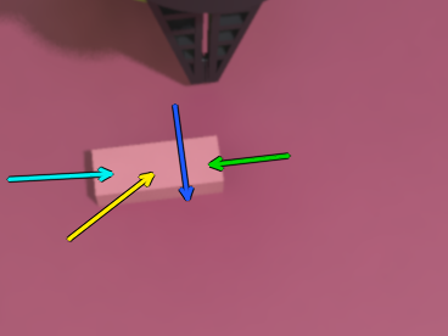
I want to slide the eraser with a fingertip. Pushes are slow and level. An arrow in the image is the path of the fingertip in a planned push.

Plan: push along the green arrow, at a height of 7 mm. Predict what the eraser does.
It slides along with almost no turn.
